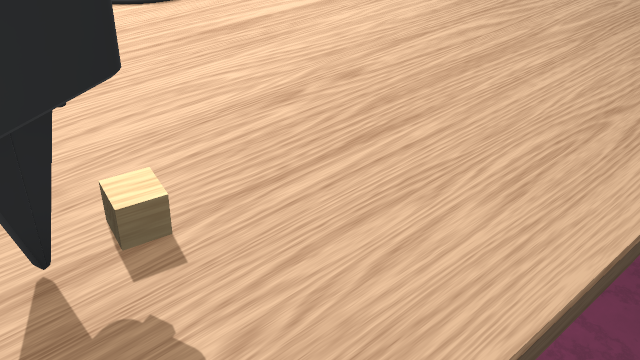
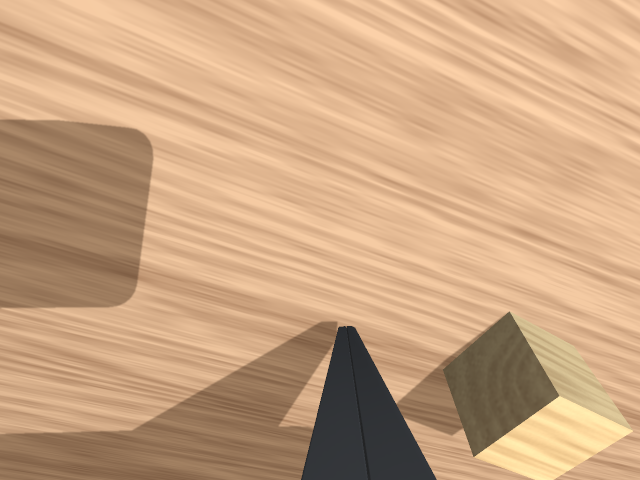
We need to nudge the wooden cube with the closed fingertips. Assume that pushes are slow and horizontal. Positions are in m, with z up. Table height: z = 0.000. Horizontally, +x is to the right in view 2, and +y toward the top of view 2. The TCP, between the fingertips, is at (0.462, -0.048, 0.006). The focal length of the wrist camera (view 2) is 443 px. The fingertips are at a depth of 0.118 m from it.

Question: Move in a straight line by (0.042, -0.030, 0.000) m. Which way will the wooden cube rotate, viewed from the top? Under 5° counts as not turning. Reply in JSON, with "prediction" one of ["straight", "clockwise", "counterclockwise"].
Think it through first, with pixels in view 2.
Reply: The push goes from (345, 334) to (478, 399).
In view 2, it goes mostly right.
The center of mass is at (527, 397). Projected to the push's height, it's at (515, 373).
The push's line passes below the center of mass.
Pushing right, below the center of mass, turns it counterclockwise.
Answer: {"prediction": "counterclockwise"}
